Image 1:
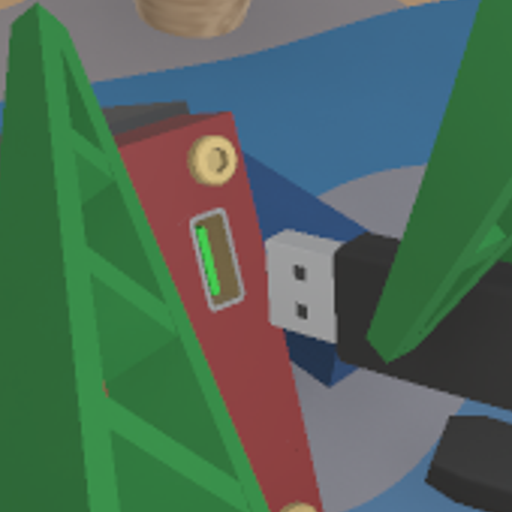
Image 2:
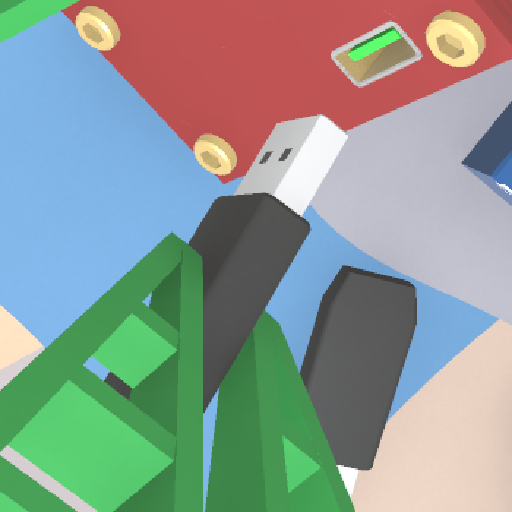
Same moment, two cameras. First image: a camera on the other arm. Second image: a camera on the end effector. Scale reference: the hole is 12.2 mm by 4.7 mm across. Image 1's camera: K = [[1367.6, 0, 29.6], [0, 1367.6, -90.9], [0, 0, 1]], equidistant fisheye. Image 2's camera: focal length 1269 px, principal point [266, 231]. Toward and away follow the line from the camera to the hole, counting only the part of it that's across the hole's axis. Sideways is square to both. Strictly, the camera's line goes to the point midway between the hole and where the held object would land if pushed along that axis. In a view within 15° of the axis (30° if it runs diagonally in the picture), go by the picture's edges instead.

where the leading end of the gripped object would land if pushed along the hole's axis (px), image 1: [219, 270]
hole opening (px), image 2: [375, 55]
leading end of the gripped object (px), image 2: [312, 128]
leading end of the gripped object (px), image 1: [277, 276]
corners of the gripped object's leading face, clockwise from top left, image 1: [263, 239], [286, 228], [291, 312], [268, 324]
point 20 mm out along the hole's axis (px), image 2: [293, 159]
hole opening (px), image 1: [217, 259]
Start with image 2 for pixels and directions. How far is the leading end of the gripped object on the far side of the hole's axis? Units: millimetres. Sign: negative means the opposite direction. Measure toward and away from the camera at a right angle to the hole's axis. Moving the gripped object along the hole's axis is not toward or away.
1.5
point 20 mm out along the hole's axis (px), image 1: [305, 267]
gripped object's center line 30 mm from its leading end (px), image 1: [474, 328]
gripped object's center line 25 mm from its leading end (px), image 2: [208, 303]
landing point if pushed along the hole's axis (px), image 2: [367, 58]
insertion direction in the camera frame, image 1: [-0.43, 0.16, 0.89]
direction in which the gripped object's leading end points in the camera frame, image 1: [-0.63, -0.03, 0.77]
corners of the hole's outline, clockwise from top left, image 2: [334, 56], [393, 25], [417, 54], [358, 83]
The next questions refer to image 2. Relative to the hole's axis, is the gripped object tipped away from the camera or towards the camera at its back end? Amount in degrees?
away, 16 degrees
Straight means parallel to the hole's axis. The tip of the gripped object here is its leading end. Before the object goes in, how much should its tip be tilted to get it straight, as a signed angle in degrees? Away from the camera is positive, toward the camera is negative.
+16°
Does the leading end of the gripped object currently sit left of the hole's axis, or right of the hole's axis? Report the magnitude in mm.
left, 0.5 mm
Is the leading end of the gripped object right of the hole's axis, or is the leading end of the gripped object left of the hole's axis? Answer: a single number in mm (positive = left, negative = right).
0.5
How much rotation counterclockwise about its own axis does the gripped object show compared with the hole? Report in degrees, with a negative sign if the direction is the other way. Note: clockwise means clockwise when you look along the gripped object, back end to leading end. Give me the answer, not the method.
-1
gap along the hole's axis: 13.6 mm
